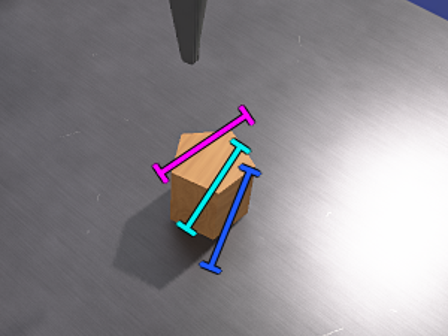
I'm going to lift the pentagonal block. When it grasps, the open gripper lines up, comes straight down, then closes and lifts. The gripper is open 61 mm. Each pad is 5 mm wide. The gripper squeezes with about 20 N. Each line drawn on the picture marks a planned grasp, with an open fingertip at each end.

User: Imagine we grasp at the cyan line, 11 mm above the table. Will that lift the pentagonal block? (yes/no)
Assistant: yes
